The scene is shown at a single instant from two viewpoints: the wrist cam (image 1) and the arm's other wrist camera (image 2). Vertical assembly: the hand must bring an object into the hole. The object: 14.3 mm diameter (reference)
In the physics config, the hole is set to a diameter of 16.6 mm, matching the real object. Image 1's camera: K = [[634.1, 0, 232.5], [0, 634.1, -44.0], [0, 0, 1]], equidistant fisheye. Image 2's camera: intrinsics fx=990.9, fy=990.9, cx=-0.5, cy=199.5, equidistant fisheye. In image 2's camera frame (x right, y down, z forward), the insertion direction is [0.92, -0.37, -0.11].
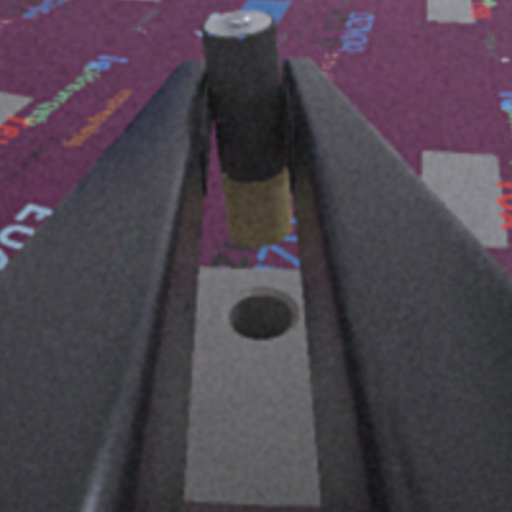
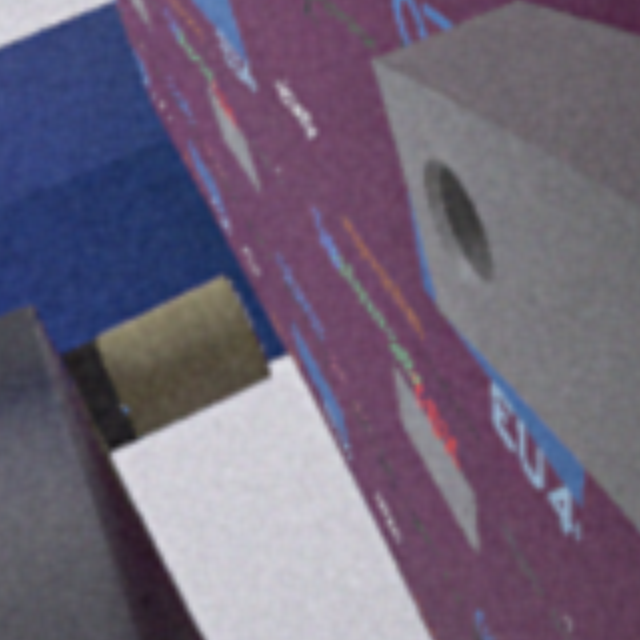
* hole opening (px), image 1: (260, 312)
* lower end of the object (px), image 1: (260, 228)
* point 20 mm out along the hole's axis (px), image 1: (260, 256)
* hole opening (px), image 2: (458, 228)
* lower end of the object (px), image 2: (250, 325)
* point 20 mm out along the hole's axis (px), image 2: (322, 287)
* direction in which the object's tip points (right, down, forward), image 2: [0.89, -0.44, -0.13]
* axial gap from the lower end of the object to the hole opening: 30.6 mm
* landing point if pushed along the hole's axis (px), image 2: (465, 234)
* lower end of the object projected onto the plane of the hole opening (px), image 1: (260, 318)
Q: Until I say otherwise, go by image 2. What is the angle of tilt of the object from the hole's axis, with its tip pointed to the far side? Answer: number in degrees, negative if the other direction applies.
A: -2
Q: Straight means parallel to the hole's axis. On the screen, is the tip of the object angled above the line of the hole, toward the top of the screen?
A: Yes
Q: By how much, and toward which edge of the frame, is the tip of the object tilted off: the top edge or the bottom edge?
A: 4° toward the top edge
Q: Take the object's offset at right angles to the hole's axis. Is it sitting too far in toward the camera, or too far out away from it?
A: Too far in toward the camera
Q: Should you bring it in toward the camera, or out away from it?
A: Out away from it
